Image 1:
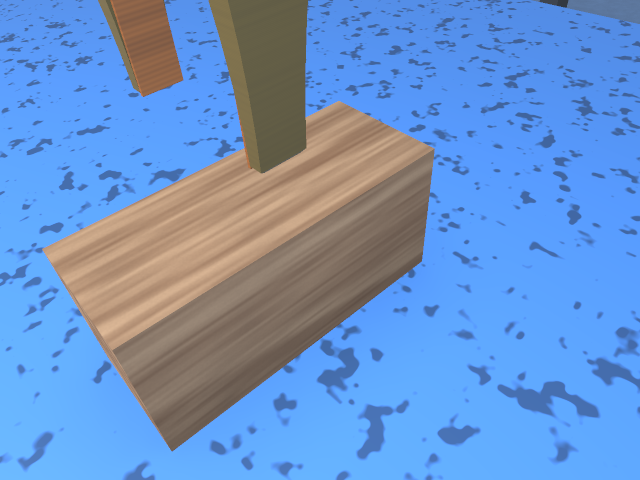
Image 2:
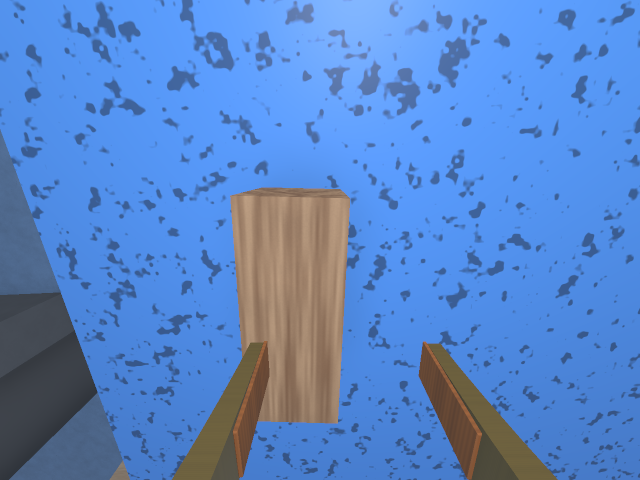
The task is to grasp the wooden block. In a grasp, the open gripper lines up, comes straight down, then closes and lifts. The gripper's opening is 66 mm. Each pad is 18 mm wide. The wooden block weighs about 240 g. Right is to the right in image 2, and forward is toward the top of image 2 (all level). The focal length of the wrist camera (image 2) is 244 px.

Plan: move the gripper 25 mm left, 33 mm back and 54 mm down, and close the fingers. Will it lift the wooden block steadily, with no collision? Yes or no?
Yes

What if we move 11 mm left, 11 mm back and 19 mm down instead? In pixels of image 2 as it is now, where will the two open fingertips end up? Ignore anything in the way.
[255, 348] and [382, 348]

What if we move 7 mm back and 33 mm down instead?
[281, 326] and [396, 327]
